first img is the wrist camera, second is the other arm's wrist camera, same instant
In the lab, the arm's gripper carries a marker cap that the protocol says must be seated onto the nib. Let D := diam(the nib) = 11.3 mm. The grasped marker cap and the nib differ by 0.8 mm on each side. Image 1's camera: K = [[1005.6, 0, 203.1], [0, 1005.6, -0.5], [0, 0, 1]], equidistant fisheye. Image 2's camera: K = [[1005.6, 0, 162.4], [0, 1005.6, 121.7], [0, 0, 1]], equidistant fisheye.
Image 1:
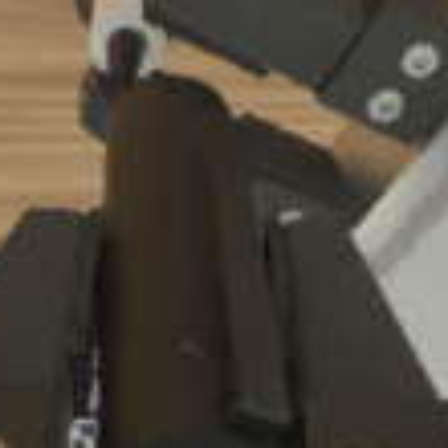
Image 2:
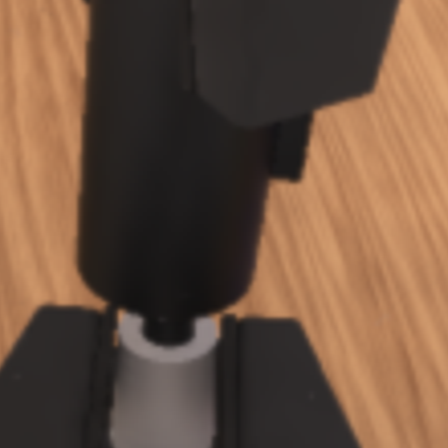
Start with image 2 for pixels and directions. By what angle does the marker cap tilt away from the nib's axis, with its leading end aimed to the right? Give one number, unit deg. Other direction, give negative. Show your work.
Leading end at (165, 264)
10 mm back along its center line: (175, 168)
If it were straight, that would be at (170, 165)
The difference has a component of 5.2 px to the right
At about 12.11 px/mm, that's 5.2 / 12.11 = 0.4 mm
Its tail end leans asin(0.4 / 10) = 2° that way, so its leading end points to the left
So: -2

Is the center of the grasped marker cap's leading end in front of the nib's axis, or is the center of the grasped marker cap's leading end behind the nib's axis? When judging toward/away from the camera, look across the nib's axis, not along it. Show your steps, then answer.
Image 2: leading end at (165, 264), nib at (173, 249)
Image 1: leading end at (170, 129), nib at (120, 82)
Let g be the gap along the axis, d the offset away from image 2's camera, and s the offset to the right in image 2
s ≈ -0.7 mm
In image 2 it looks -1.4 mm out along the axis: 0.83 g + 0.55 d = -1.4
In image 1 it looks 6.9 mm across the axis (right is positive): -0.94 d + 0.35 s = 6.9
Solving: g = 3.4 mm, d = -7.6 mm
So: In front

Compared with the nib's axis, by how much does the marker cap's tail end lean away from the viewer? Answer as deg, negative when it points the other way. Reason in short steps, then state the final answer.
If it were straight, the marker cap would be seen about 55° from end-on
It's seen about 52° from end-on
Its tail end leans 55 - 52 = 3° toward the viewer, so its leading end points away from the viewer
So: -3
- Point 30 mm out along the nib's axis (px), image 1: (96, 233)
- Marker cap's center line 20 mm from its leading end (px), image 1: (176, 227)
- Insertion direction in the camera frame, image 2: [-0.05, 0.89, 0.45]
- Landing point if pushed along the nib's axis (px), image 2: (163, 296)
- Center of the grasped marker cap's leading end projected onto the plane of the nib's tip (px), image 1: (171, 114)

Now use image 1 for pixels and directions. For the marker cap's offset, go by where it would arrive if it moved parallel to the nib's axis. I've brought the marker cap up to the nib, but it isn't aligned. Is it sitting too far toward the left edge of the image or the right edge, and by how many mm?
The right edge, 6.8 mm

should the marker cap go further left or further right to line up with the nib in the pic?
further left
